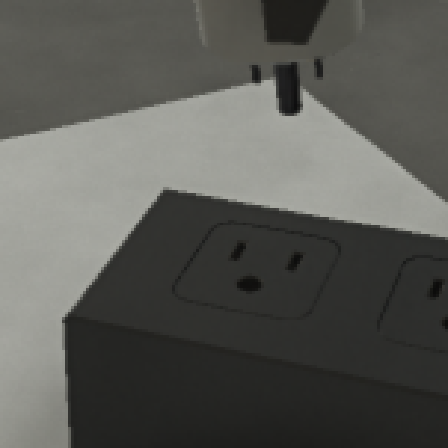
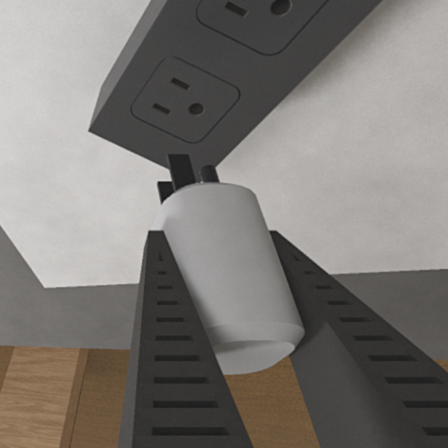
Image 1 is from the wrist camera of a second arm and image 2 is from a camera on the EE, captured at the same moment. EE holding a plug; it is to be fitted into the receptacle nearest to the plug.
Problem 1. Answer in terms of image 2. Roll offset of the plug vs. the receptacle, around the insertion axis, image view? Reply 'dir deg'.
ccw 19
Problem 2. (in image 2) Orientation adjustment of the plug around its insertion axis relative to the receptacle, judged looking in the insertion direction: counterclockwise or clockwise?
clockwise
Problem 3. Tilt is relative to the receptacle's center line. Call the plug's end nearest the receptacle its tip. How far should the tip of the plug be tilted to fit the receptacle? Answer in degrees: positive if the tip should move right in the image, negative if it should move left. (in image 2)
+14°
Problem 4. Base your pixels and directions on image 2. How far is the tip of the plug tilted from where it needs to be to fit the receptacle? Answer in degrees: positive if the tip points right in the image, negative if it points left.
-14°
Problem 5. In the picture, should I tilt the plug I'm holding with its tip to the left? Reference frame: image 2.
No
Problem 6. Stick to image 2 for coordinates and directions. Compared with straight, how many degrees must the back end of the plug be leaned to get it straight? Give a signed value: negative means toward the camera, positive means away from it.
-9°
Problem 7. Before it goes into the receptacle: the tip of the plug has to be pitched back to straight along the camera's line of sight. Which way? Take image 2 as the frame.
Away from the lens
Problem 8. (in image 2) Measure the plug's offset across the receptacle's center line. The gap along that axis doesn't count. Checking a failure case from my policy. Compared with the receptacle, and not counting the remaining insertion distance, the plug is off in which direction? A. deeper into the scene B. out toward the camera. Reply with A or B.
B
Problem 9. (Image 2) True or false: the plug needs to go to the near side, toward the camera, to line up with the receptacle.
False
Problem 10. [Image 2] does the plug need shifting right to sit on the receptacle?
no
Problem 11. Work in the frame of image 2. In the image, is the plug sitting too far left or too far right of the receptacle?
Right
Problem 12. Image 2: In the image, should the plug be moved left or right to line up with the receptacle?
Left
